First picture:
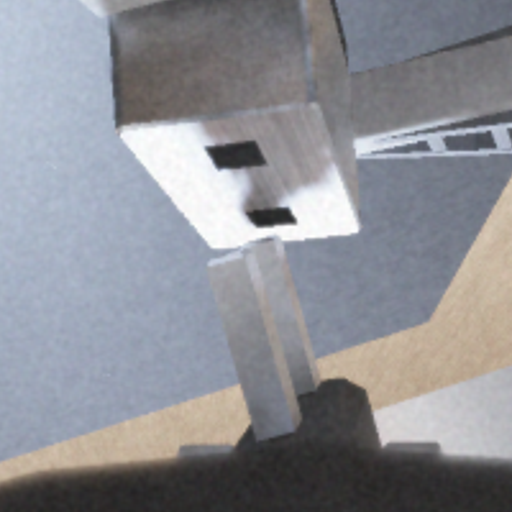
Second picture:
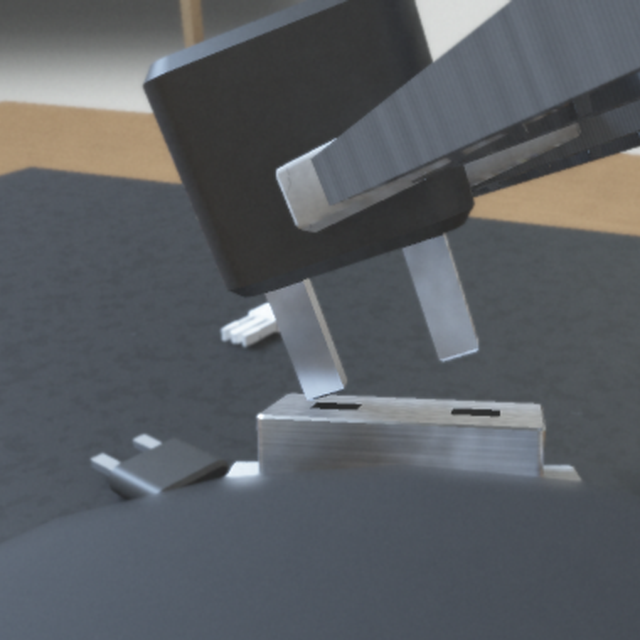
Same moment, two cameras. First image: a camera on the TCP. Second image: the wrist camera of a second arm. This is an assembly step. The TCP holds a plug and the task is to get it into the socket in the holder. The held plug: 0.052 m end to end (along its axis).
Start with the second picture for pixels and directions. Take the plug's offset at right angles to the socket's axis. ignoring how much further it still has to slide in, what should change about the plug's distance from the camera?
make it closer
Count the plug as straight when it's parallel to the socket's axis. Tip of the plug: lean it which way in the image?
Left
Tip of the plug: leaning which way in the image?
Right
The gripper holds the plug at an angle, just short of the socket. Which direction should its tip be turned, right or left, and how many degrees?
Left, 20 degrees
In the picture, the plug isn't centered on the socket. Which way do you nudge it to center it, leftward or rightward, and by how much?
Rightward, 2.0 mm
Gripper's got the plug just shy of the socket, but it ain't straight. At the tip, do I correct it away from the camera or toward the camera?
Toward
